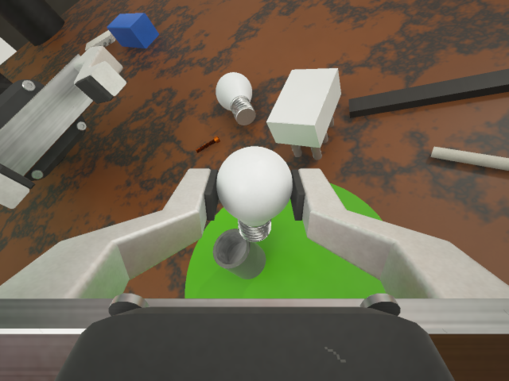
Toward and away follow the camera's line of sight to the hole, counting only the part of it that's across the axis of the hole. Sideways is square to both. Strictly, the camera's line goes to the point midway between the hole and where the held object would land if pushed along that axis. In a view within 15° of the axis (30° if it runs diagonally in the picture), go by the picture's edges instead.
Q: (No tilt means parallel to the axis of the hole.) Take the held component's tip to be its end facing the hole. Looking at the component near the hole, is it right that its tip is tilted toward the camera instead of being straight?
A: No
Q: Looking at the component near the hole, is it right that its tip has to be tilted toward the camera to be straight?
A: Yes
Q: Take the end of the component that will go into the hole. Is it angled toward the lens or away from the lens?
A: Away from the lens
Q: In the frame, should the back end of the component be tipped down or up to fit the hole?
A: down
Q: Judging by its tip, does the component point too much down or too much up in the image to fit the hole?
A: down
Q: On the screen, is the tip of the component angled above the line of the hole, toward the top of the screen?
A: No
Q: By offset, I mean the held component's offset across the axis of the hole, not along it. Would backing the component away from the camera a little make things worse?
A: No
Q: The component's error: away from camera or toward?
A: Toward the camera.
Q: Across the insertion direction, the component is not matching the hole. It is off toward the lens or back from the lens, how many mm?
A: Toward the lens, 5.2 mm.
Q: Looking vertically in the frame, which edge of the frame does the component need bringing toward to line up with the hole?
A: The bottom edge
